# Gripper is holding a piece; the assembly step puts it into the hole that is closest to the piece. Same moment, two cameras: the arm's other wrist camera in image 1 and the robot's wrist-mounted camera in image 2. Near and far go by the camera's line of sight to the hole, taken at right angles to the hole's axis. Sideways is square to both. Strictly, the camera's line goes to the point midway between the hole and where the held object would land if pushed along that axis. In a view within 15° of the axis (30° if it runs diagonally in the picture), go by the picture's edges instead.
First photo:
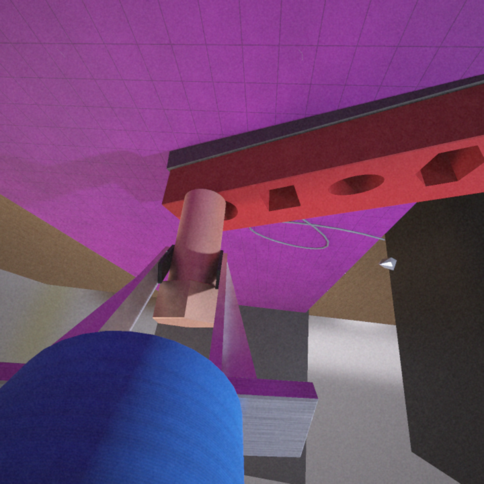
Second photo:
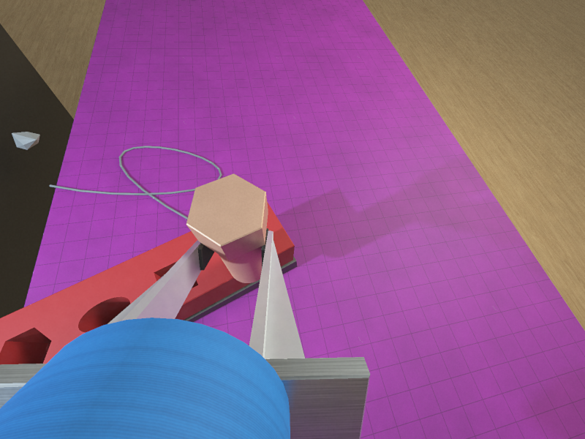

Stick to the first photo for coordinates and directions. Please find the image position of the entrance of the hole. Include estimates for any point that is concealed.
(219, 210)

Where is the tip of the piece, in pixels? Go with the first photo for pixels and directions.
(205, 199)

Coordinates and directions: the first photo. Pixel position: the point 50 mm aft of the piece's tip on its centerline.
(196, 260)

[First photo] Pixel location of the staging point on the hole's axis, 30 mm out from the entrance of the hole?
(214, 243)

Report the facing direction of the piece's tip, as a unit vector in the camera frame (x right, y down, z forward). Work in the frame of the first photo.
[0.05, -0.90, 0.44]

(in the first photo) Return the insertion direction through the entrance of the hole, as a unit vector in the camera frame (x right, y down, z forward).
[0.05, -0.90, 0.44]

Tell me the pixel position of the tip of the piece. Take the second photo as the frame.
(249, 264)

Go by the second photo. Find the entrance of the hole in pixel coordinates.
(237, 247)

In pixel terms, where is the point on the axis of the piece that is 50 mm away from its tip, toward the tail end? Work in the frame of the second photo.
(239, 239)

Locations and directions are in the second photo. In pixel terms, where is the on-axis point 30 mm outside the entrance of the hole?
(231, 232)

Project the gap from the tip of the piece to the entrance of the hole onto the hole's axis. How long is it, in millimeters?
1.2 mm

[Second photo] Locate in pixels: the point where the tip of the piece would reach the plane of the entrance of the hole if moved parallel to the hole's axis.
(249, 264)

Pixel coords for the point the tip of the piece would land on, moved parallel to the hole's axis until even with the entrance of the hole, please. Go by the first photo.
(206, 198)

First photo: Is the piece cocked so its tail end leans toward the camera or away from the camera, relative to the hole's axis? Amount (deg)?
0°

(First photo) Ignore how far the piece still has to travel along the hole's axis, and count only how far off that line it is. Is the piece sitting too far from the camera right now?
No

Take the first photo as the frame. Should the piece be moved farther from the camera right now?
Yes
